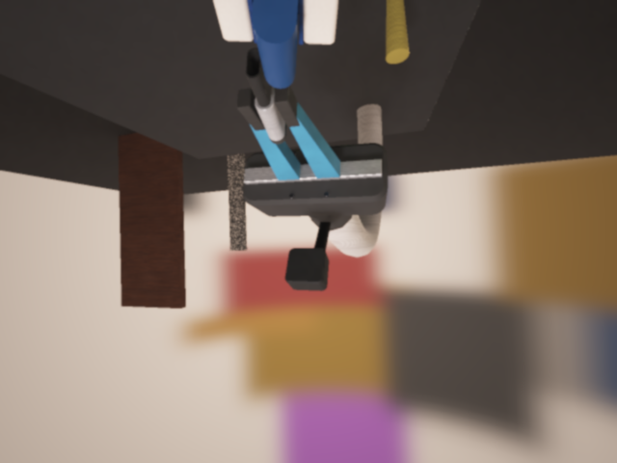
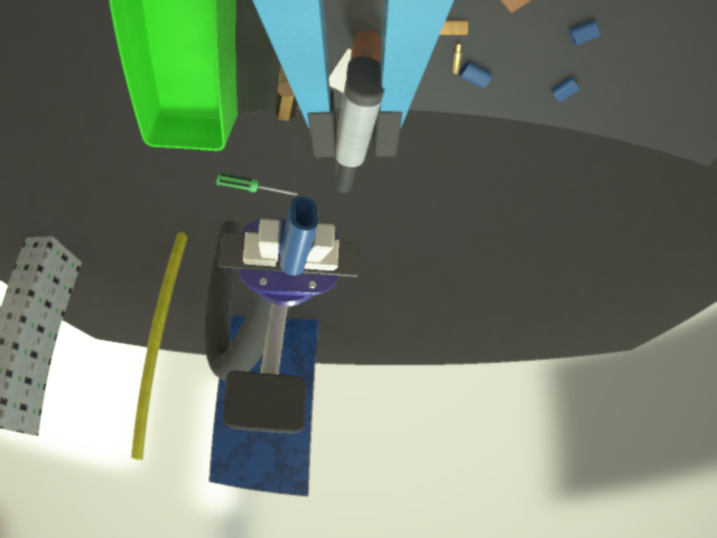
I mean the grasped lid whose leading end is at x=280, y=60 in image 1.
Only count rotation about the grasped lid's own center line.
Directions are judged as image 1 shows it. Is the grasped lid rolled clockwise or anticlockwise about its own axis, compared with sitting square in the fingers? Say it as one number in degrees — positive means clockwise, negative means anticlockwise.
3

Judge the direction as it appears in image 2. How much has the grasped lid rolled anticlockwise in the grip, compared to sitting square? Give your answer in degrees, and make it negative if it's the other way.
3
